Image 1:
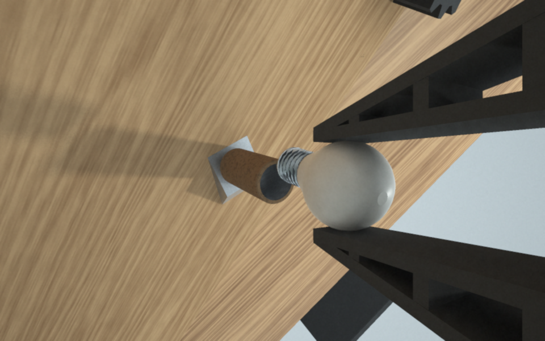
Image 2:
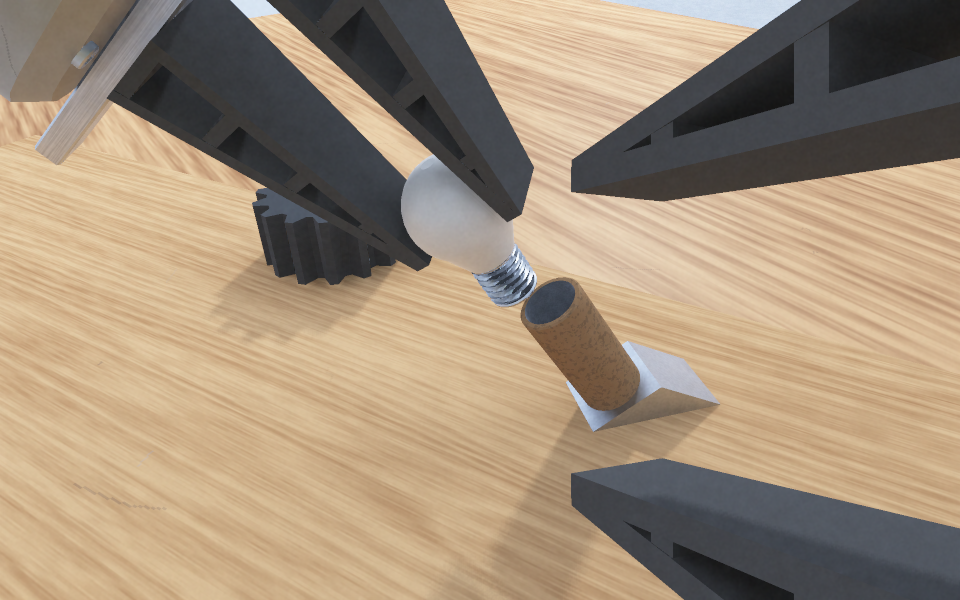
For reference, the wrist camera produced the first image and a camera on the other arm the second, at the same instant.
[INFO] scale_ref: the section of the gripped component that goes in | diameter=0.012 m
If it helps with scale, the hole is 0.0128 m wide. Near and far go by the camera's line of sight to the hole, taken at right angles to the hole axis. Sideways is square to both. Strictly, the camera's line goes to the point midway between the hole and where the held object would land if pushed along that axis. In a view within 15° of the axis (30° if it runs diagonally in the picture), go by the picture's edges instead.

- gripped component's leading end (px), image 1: (291, 164)
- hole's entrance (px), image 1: (276, 182)
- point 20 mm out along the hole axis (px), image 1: (312, 196)
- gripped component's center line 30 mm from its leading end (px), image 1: (358, 189)
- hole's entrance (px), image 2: (549, 302)
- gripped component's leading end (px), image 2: (515, 289)
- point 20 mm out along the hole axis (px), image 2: (504, 241)
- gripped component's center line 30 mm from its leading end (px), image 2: (447, 192)
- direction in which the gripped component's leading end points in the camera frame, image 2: [0.49, 0.65, 0.58]
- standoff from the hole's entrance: 4.5 mm
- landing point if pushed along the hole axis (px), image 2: (524, 301)
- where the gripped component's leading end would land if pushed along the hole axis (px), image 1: (283, 162)
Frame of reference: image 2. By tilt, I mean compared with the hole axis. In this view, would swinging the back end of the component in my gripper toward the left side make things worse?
No
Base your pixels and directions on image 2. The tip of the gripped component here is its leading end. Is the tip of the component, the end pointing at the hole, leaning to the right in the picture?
No
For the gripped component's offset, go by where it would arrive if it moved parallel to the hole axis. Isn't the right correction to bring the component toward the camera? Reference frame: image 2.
Yes
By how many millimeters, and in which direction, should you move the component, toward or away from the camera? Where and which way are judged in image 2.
5.7 mm toward the camera
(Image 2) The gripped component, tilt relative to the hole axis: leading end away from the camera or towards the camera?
away
